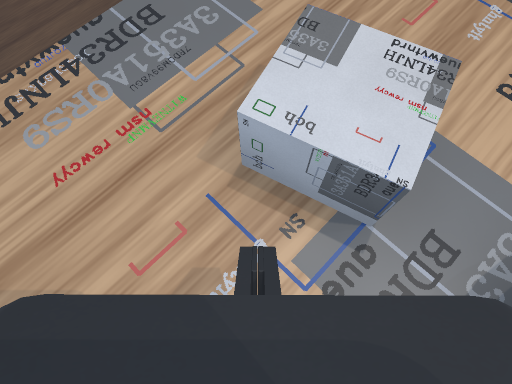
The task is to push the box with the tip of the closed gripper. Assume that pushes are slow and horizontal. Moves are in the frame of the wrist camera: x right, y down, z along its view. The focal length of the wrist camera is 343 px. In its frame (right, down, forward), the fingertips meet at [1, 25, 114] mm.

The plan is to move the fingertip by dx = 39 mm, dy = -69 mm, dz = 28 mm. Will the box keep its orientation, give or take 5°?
Yes.

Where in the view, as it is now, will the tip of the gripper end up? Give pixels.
[351, 85]

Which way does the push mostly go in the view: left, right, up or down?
up
